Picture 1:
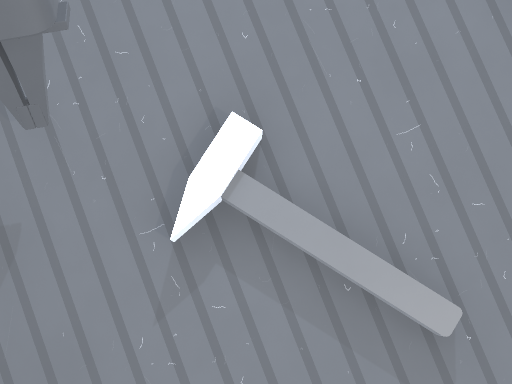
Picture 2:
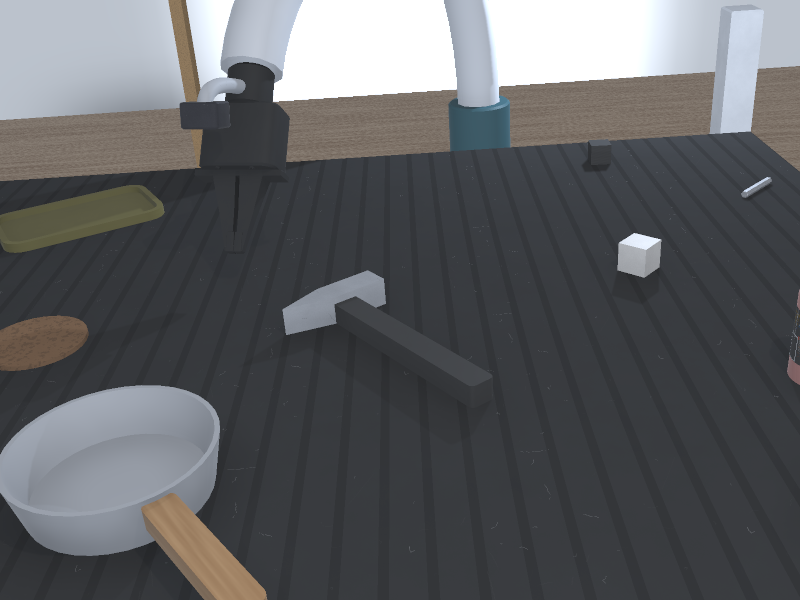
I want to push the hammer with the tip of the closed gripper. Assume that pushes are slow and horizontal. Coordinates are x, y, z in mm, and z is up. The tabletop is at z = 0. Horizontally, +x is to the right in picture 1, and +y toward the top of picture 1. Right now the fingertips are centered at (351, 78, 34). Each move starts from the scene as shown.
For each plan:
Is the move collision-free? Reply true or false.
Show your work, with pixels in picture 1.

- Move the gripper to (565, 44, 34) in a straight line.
Path of the gripper's tip: (37, 123) to (356, 173)
Height above the table: 34 mm to 34 mm
Nothing is in the way.
Answer: true

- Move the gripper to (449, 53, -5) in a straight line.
Path of the gripper's tip: (37, 123) to (188, 171)
Height above the table: 34 mm to -5 mm
After 88 mm, a finger hits the table at (169, 156).
Answer: false

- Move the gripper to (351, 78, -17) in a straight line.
Path of the gripper's tip: (37, 123) to (58, 140)
Height above the table: 34 mm to -17 mm
After 32 mm, a finger hits the table at (60, 128).
Answer: false
